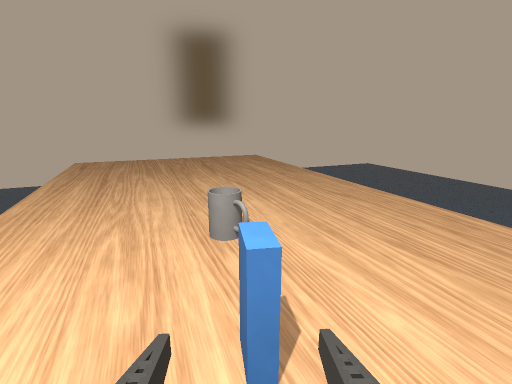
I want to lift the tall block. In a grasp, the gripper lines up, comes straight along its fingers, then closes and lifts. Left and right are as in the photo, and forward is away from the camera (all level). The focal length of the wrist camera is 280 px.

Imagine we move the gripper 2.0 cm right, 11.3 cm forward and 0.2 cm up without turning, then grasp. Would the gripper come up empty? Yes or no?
No

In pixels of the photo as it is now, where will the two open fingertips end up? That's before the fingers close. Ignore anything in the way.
(235, 234) and (313, 233)

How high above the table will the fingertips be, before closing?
13.1 cm

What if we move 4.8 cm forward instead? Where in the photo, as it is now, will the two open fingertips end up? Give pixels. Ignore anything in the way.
(194, 280) and (301, 278)

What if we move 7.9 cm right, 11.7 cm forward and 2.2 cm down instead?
(306, 258) and (379, 256)
